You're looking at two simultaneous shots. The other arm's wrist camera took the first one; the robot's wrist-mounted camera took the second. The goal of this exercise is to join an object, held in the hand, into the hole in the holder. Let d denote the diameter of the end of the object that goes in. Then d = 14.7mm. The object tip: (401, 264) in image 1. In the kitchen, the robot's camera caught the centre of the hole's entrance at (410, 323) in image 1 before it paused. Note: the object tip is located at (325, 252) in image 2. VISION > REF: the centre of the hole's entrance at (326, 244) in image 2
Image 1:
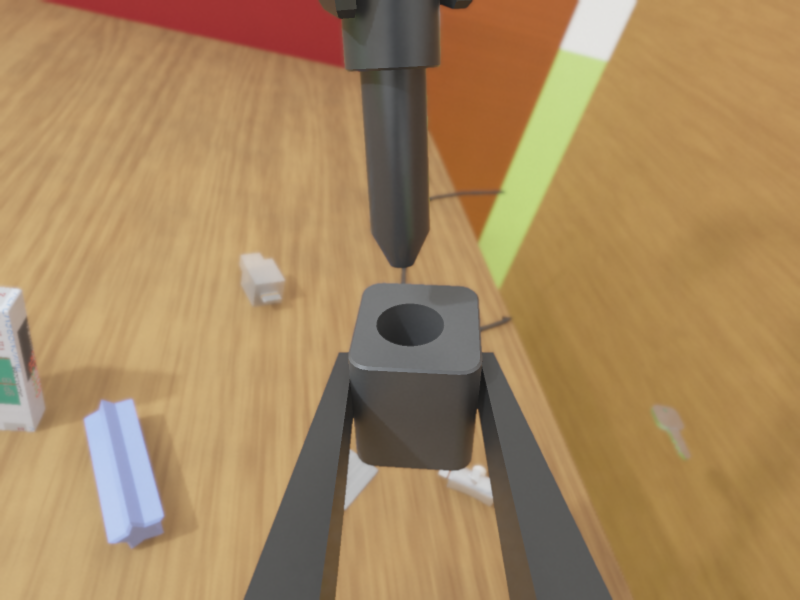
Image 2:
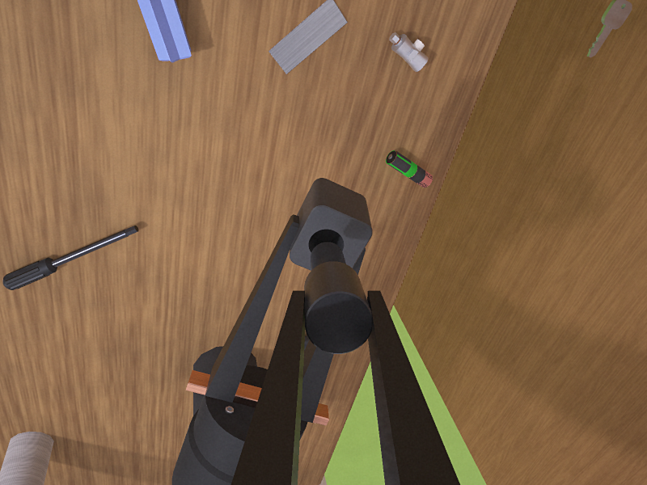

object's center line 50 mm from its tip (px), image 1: (391, 45)
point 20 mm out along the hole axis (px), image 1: (410, 258)
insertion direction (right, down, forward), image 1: [0.01, 0.80, 0.59]
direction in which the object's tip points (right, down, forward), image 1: [0.04, 0.92, 0.39]
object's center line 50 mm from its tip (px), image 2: (333, 292)
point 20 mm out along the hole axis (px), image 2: (326, 266)
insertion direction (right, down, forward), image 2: [0.00, -0.48, 0.88]
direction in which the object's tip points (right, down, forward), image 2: [-0.05, -0.27, 0.96]
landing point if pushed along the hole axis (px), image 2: (325, 236)
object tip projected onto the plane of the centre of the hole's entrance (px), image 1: (402, 313)
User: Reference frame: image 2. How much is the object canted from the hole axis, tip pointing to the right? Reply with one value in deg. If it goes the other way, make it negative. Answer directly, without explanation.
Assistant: -3
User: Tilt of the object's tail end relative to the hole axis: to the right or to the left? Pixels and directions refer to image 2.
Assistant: right
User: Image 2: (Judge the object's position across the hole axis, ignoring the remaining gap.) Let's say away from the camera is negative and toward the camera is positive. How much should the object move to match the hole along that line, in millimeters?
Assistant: -5.0 mm
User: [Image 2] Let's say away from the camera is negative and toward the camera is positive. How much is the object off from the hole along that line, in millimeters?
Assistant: +5.0 mm
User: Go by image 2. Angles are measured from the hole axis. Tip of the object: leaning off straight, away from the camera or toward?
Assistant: Away
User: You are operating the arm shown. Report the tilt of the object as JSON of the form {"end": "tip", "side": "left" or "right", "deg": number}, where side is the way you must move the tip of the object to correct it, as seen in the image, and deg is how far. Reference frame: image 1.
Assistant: {"end": "tip", "side": "left", "deg": 2}
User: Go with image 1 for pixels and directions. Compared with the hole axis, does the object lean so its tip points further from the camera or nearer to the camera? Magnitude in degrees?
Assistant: nearer, 13 degrees
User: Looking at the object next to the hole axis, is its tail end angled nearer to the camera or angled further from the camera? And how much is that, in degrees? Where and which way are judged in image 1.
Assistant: further, 13 degrees
